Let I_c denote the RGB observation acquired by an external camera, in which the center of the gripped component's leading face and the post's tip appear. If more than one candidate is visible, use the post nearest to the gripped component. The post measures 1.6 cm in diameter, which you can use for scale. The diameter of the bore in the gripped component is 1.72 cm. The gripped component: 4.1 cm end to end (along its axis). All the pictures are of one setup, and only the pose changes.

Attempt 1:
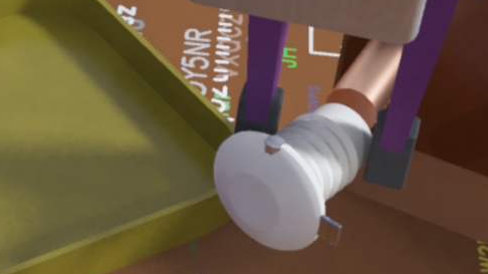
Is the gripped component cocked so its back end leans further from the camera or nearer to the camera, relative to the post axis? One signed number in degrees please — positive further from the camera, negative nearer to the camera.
+4
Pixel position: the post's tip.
(350, 110)
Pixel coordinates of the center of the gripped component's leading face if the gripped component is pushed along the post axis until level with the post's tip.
(373, 93)

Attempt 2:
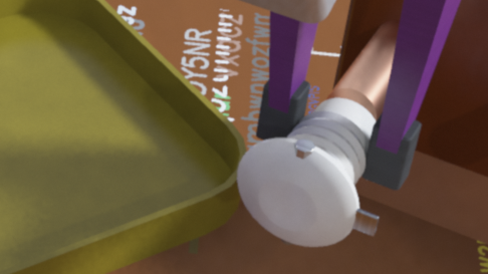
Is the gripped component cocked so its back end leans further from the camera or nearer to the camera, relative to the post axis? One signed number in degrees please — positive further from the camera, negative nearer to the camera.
+1
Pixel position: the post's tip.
(350, 110)
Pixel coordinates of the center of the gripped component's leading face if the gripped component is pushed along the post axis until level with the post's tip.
(358, 110)

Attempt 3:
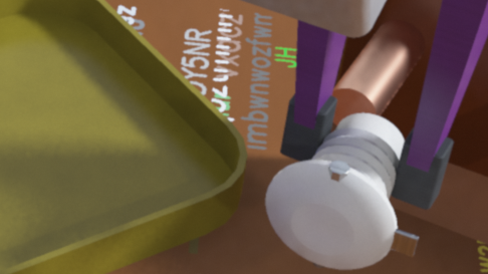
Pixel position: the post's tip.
(350, 110)
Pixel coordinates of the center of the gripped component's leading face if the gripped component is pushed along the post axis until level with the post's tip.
(392, 108)

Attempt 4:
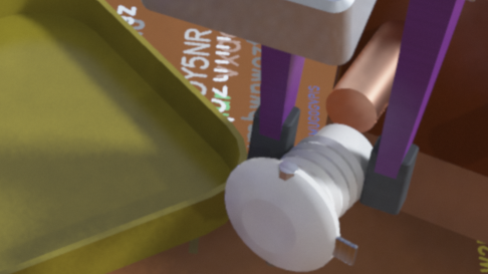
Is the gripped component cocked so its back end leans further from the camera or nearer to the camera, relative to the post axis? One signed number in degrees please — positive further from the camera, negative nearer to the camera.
+3
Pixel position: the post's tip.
(350, 110)
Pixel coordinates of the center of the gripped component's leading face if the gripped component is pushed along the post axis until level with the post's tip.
(369, 121)

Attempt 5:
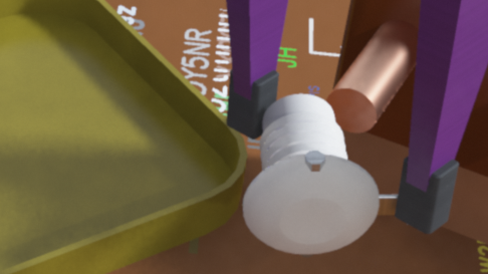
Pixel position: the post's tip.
(350, 110)
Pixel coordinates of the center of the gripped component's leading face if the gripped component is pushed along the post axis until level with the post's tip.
(331, 76)
